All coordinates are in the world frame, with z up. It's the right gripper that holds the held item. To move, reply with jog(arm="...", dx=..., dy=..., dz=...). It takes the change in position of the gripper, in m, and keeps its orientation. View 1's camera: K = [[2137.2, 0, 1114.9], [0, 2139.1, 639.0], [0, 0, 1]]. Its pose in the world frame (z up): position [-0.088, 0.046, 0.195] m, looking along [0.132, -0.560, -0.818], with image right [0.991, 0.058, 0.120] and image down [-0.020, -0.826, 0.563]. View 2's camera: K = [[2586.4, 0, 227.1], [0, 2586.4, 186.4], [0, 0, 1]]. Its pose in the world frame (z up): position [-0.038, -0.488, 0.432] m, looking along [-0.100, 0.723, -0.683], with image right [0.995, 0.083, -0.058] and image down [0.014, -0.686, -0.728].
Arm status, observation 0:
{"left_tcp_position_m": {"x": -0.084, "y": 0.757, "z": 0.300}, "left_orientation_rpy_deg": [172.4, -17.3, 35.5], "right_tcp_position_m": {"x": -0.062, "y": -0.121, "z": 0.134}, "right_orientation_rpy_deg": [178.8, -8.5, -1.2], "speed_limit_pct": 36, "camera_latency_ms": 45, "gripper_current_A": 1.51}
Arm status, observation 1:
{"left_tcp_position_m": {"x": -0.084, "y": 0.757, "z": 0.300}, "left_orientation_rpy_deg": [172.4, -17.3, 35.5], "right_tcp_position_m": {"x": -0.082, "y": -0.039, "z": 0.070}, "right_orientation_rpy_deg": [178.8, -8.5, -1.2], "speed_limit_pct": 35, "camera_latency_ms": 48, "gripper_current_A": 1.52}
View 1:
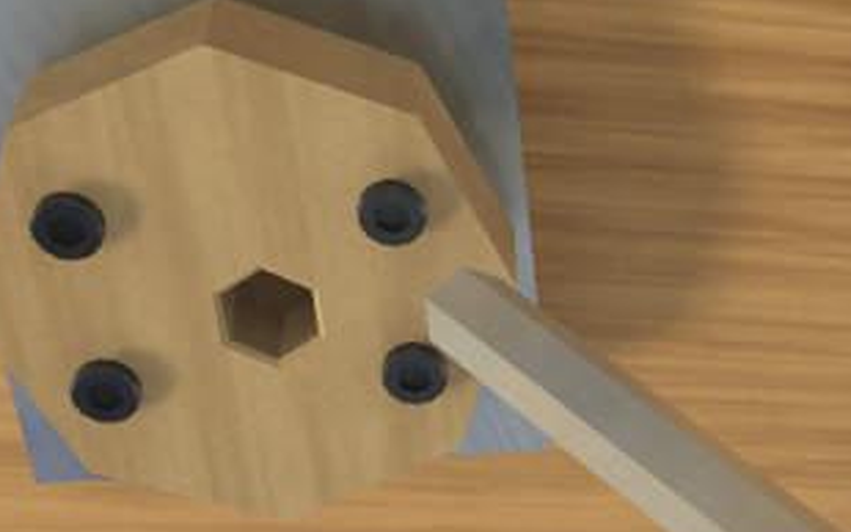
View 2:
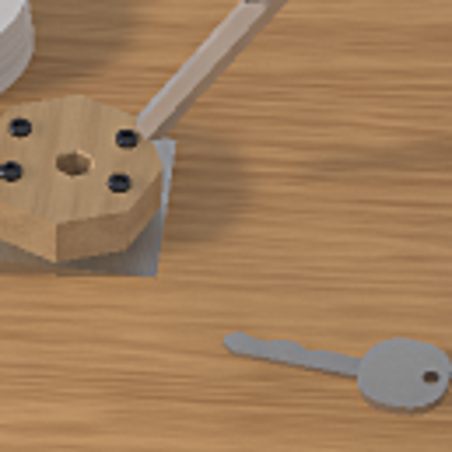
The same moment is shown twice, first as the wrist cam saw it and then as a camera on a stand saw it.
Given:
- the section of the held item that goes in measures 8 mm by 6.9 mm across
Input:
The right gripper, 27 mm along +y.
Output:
jog(arm="right", dx=0.000, dy=0.027, dz=0.000)
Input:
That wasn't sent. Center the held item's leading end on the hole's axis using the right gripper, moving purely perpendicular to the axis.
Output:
jog(arm="right", dx=-0.017, dy=-0.004, dz=0.002)
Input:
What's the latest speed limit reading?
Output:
35%
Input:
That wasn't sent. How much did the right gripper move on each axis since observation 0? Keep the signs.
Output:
{"x": -0.020, "y": 0.082, "z": -0.064}
